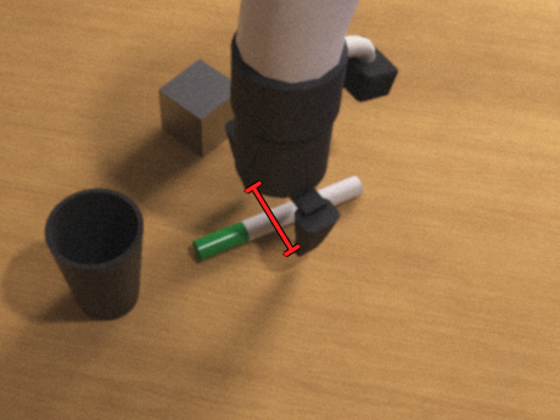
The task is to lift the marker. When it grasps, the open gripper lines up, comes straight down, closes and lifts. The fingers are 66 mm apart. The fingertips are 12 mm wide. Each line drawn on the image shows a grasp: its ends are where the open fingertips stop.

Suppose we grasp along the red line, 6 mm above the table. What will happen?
It's held firmly, and lifts cleanly.
